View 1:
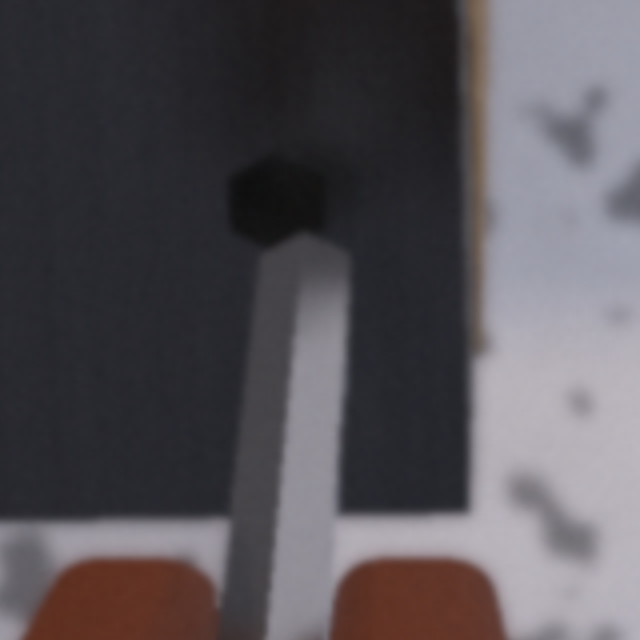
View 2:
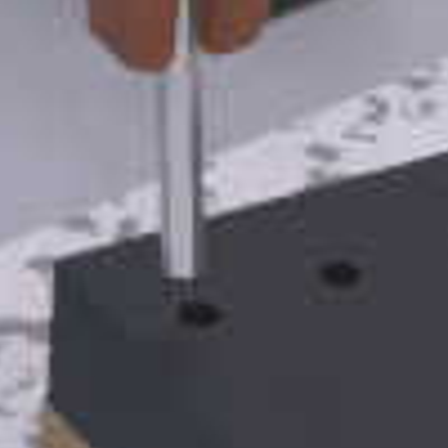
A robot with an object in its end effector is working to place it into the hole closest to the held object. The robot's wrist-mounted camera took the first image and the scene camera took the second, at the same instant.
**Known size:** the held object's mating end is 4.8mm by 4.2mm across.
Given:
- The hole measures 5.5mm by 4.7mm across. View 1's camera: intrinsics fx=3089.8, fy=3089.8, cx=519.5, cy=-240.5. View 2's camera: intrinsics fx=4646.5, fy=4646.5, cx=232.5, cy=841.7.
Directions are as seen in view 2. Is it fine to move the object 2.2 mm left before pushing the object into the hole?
No. That move goes the wrong way. Swing the object's rear end 5° right and 7° toward the camera, pivoting on its tip. Move the object 2.2 mm right. Then guide it straight in.
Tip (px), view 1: (306, 273)
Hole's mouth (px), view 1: (276, 203)
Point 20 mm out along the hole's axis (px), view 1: (240, 383)
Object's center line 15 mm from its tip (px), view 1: (289, 462)
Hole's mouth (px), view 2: (198, 314)
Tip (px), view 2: (182, 271)
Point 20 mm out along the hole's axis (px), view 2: (211, 163)
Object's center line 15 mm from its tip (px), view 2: (179, 148)
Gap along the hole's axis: 5.6 mm
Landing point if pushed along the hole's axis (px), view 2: (179, 312)
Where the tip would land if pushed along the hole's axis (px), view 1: (314, 227)
